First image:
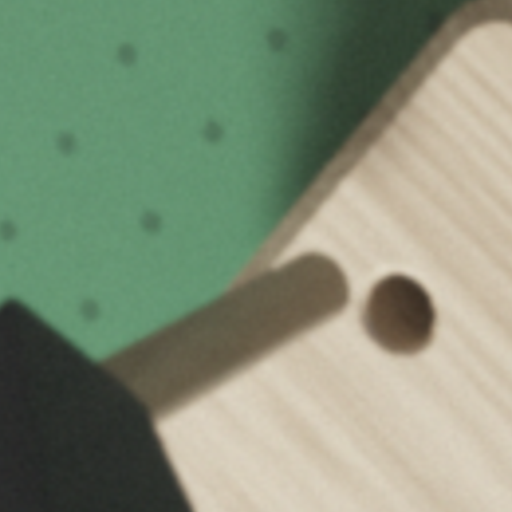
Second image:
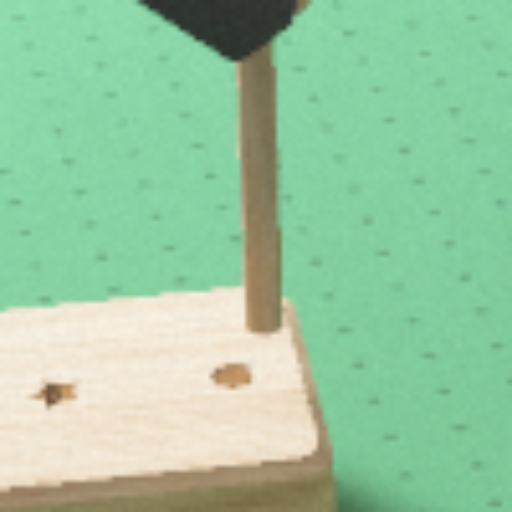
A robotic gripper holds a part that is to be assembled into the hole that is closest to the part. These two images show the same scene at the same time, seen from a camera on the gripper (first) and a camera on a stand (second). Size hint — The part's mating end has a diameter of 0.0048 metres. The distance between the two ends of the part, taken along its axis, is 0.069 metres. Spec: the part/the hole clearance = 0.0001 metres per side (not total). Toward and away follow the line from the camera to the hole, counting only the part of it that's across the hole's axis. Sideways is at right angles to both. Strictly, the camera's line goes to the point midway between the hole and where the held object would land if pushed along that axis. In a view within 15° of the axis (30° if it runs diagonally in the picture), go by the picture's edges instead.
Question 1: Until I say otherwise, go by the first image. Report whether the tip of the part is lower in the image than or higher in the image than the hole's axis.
higher
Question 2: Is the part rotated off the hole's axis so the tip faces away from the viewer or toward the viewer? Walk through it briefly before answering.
Tip at [318, 286]
20 mm back along its center line: [176, 366]
If it were straight, that would be at [196, 352]
The difference has a component of 25.5 px away from the viewer
At about 14.68 px/mm, that's 25.5 / 14.68 = 1.7 mm
Its tail end leans asin(1.7 / 20) = 5° that way, so its tip points toward the viewer
Answer: toward
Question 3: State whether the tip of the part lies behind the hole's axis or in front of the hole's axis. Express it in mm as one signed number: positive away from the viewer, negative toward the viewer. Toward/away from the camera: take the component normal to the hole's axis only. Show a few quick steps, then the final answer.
The first image: tip at [318, 286], hole at [398, 310]
The second image: tip at [264, 326], hole at [234, 375]
Let g be the gap along the axis, d the offset away from the first image's camera, and s the offset downward in the first image
s ≈ -3.9 mm
In the first image it looks 3.8 mm out along the axis: 0.4 g + 0.92 d + 0.02 s = 3.8
In the second image it looks 5.9 mm out along the axis: 0.86 g + 0.51 d + 0.11 s = 5.9
Solving: g = 6.5 mm, d = 1.4 mm
Answer: +1.4
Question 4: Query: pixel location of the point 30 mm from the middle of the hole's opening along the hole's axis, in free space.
[225, 416]
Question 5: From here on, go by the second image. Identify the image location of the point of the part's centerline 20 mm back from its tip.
[259, 180]
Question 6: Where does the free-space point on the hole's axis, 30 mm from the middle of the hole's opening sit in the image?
[223, 166]
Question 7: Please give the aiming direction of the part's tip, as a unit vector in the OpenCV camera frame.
[0.05, 0.89, 0.46]
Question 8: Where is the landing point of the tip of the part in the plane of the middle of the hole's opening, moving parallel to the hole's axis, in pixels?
[266, 371]
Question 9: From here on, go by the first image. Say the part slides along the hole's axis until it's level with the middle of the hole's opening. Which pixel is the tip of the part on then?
[352, 268]
